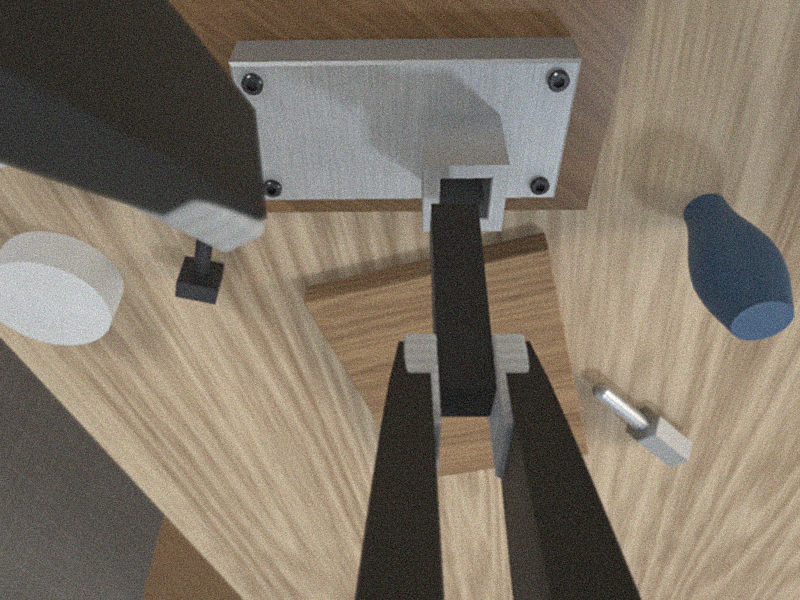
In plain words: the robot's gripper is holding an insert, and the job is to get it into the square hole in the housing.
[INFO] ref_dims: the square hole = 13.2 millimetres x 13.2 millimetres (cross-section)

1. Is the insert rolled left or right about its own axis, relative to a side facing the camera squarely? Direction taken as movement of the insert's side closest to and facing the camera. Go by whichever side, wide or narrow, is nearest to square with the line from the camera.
Right
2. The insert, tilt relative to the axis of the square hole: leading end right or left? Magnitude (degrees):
Right, 1°
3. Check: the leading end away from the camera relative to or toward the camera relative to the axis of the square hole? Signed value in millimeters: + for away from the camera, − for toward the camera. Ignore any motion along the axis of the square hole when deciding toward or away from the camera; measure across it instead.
-2.0
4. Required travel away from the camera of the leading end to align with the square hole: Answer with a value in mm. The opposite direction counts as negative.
+2.0
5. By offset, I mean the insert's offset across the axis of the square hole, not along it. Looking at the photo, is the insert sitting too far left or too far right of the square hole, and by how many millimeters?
Too far left, 3.4 mm
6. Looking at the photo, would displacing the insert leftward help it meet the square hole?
No
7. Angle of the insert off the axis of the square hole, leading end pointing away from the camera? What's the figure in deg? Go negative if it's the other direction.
-6
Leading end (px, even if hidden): [453, 218]
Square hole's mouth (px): [464, 199]
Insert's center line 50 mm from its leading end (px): [464, 392]
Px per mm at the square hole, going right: 3.8
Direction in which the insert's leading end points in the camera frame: [0.00, -0.79, 0.61]
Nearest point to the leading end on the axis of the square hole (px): [466, 222]
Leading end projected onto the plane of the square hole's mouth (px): [451, 195]
